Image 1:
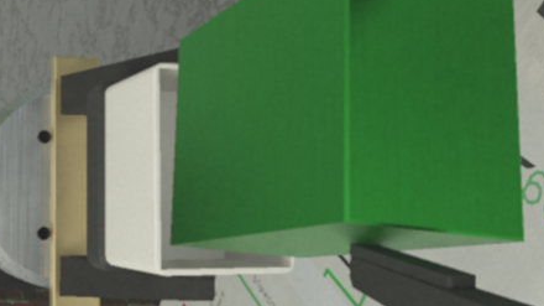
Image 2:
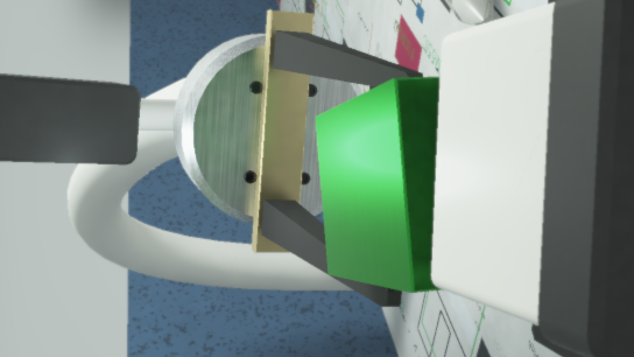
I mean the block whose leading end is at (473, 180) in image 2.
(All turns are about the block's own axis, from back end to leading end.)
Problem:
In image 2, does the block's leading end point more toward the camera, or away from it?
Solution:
Toward

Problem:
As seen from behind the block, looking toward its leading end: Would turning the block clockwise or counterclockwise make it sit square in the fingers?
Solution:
Counterclockwise

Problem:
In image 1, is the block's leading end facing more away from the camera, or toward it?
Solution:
Away

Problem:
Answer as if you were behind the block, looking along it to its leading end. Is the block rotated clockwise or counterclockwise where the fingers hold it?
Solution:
Clockwise
